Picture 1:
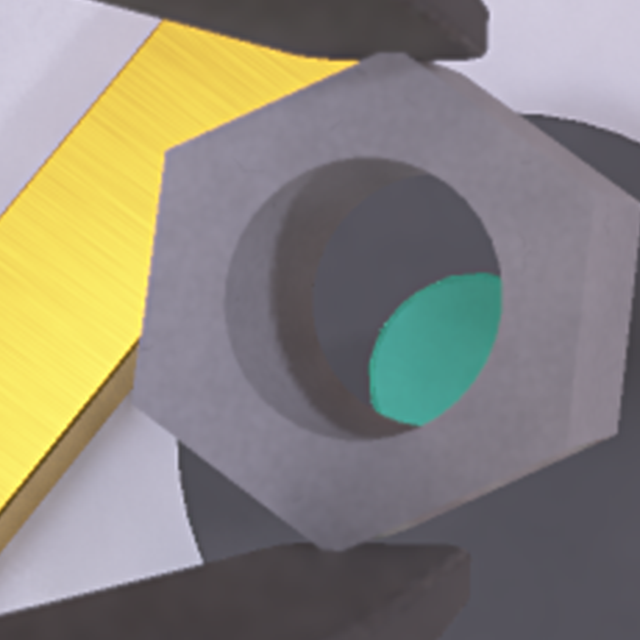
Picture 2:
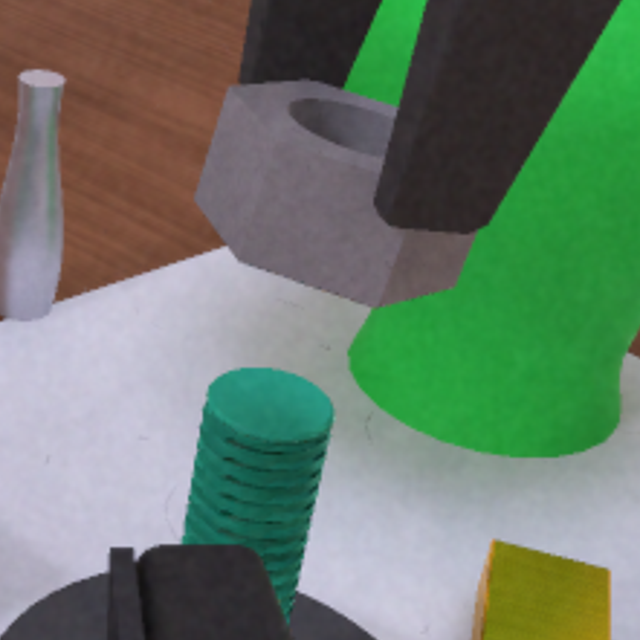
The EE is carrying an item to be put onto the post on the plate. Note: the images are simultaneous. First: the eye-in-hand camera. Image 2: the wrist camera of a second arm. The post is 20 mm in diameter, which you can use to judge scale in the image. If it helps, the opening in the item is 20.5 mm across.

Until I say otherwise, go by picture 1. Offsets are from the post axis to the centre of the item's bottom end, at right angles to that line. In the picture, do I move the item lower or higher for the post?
Move it lower in the picture.

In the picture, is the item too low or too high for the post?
It's too high in the picture.

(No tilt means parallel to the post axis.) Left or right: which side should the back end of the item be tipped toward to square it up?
Right

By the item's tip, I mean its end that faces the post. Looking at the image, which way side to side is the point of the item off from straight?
Right

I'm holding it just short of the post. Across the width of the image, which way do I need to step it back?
To the left.

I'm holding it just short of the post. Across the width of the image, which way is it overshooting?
To the right.
